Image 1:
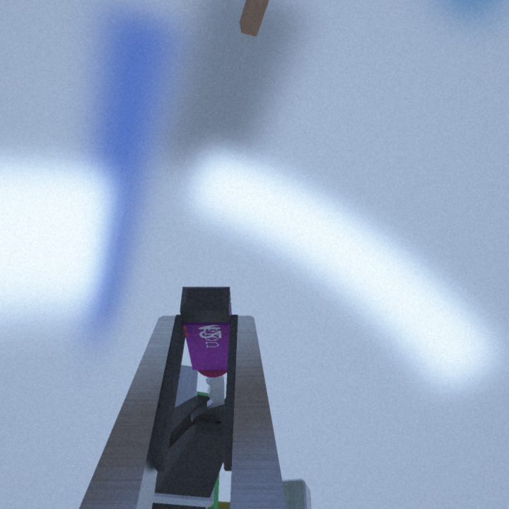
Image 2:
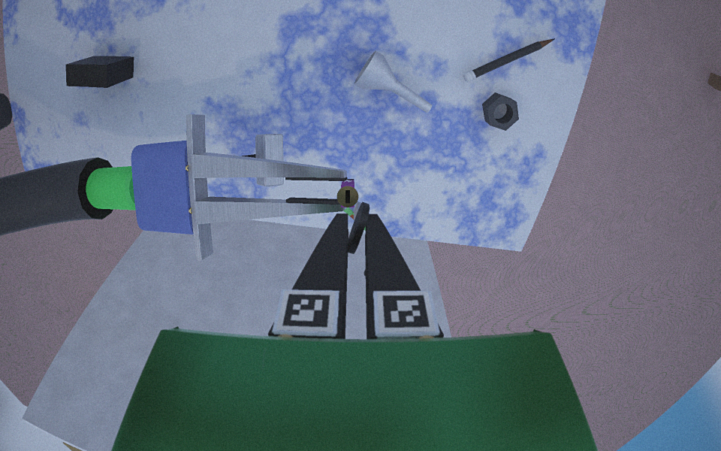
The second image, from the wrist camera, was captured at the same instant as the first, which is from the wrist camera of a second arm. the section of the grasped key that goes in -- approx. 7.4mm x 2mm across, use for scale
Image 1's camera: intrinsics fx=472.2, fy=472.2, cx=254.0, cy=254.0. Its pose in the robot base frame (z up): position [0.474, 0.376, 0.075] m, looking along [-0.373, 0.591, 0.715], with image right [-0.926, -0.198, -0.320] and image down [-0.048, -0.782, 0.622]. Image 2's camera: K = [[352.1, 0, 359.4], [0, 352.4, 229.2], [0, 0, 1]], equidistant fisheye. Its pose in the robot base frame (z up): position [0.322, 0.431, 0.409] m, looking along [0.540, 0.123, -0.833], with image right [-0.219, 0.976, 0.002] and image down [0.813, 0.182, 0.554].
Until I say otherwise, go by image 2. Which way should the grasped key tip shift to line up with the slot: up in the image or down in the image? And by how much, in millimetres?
up, 1.7 mm
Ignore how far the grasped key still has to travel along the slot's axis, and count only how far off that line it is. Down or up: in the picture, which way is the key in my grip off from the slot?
down
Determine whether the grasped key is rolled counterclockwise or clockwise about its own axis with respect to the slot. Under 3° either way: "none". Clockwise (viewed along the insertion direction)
clockwise
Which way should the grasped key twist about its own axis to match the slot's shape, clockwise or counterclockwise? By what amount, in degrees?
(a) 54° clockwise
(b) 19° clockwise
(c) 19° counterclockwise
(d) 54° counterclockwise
c
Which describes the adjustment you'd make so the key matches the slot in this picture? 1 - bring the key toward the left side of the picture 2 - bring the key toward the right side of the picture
1
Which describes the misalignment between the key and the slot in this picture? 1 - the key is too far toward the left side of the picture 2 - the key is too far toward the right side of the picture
2
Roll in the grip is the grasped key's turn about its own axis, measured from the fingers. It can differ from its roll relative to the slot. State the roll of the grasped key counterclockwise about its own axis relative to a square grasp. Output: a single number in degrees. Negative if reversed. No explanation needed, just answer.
-19
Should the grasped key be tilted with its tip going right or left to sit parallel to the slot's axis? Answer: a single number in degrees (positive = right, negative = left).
0
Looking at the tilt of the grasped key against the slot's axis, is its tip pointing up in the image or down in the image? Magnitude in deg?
up, 2°
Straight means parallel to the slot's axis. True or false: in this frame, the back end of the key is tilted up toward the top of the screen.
False
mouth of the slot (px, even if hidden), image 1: (213, 359)
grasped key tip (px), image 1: (214, 375)
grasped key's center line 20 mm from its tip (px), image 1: (215, 397)
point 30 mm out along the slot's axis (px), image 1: (218, 395)
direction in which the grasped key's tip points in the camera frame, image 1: [0.04, -0.65, -0.76]
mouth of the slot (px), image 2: (347, 196)
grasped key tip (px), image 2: (357, 206)
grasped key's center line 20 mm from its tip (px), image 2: (357, 216)
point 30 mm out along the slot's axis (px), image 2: (346, 206)
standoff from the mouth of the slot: 23.8 mm
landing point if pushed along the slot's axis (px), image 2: (356, 199)
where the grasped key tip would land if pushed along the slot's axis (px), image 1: (209, 345)
